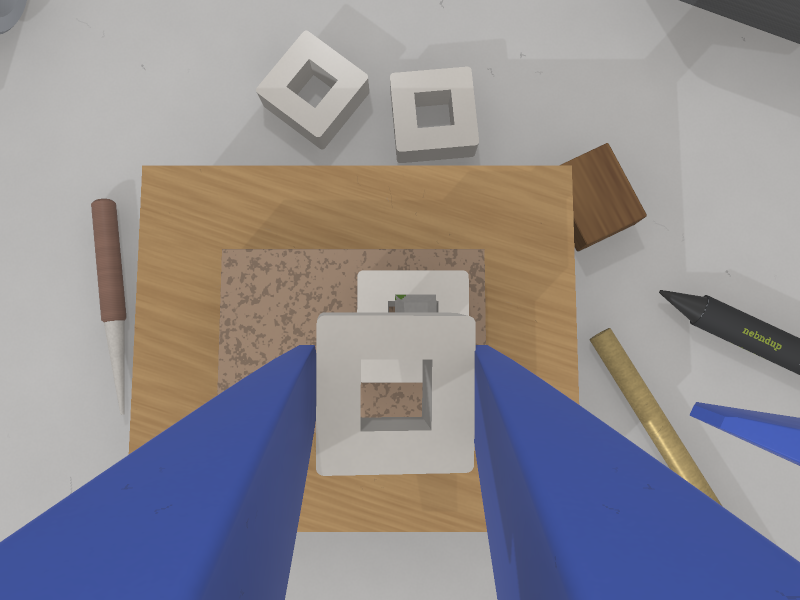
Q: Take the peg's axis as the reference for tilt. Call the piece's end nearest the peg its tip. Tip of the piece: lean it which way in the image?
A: Right
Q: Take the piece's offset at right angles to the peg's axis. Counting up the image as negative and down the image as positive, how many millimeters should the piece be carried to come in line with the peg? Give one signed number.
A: -15 mm
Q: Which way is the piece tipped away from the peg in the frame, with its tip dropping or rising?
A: rising
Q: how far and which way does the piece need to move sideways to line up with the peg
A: 5 mm right
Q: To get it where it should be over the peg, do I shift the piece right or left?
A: right
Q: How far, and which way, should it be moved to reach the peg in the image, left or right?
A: 5 mm right
